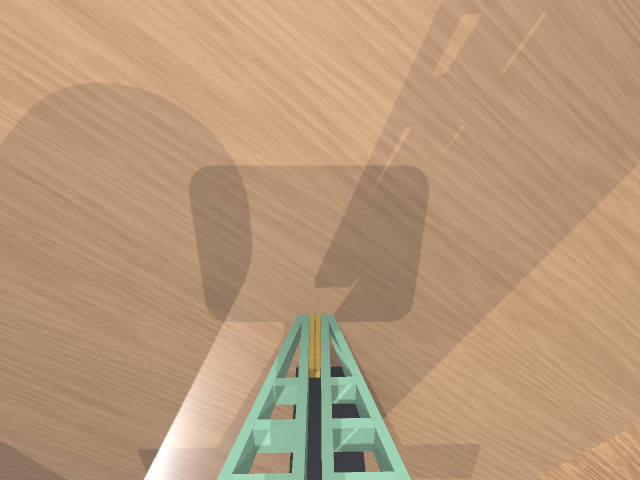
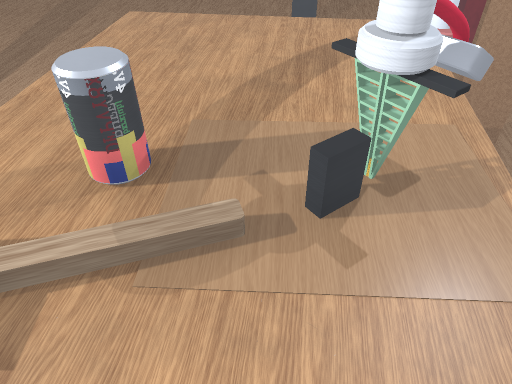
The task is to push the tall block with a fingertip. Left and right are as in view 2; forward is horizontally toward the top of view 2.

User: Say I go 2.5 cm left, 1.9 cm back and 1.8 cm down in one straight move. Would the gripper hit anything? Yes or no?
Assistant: Yes
